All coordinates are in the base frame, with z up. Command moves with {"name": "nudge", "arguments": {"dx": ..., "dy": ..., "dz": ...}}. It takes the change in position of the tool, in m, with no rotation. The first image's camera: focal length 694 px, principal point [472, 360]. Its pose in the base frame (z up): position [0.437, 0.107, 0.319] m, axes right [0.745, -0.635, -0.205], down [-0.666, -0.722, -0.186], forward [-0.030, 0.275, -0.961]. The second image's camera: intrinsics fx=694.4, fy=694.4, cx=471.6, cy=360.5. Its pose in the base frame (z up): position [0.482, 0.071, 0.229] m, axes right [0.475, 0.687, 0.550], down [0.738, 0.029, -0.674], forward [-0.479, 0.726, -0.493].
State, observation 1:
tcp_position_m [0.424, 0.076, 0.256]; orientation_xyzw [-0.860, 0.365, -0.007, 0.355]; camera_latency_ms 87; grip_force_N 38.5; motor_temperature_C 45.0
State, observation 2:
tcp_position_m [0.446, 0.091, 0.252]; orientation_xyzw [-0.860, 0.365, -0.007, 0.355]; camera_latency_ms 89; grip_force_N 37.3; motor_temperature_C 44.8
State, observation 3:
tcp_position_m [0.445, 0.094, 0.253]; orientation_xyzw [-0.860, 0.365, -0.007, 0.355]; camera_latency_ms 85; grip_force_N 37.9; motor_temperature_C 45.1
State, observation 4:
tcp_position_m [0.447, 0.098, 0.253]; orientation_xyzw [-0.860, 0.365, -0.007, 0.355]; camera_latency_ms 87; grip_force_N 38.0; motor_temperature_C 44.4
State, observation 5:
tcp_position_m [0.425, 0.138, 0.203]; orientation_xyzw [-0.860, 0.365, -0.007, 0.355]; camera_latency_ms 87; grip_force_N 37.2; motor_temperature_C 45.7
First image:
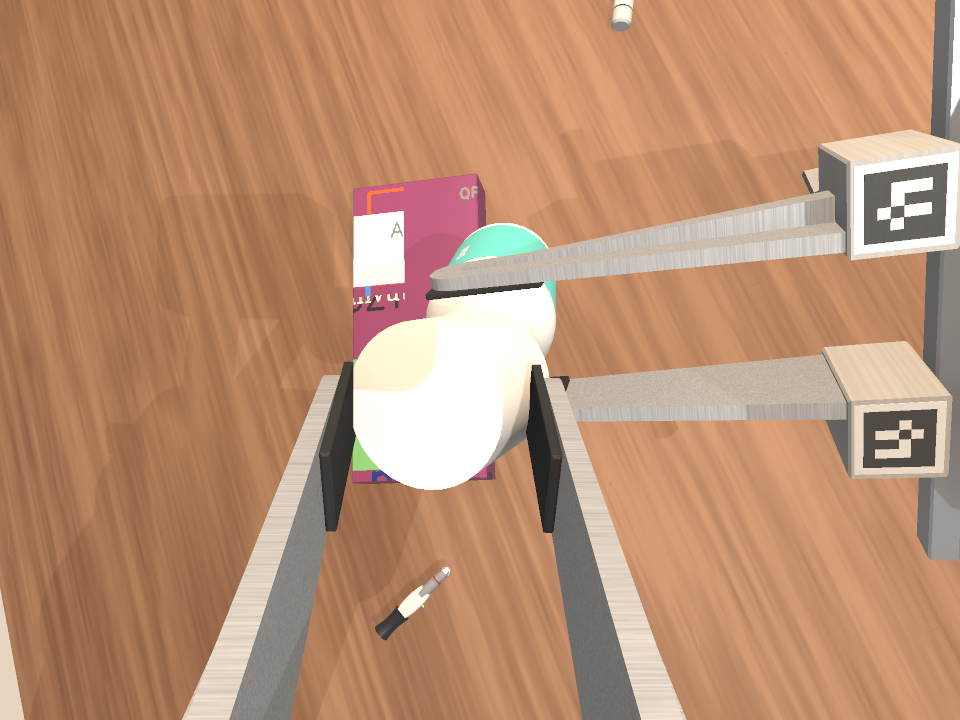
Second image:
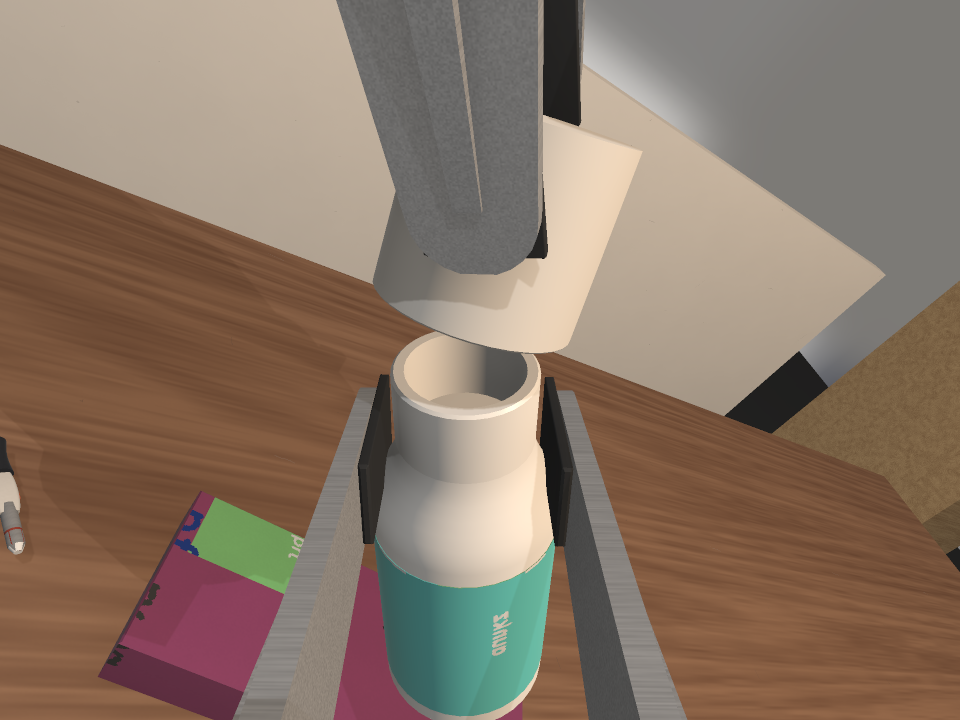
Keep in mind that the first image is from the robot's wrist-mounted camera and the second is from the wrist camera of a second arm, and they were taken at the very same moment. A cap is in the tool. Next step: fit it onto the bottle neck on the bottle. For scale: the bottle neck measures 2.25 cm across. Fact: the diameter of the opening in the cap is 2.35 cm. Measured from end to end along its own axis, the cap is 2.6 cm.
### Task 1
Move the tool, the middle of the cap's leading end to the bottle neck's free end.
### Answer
{"name": "nudge", "arguments": {"dx": 0.001, "dy": 0.006, "dz": -0.010}}
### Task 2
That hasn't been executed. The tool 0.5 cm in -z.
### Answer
{"name": "nudge", "arguments": {"dx": 0.000, "dy": 0.000, "dz": -0.005}}
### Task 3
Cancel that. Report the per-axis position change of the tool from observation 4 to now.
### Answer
[-0.022, 0.040, -0.050]
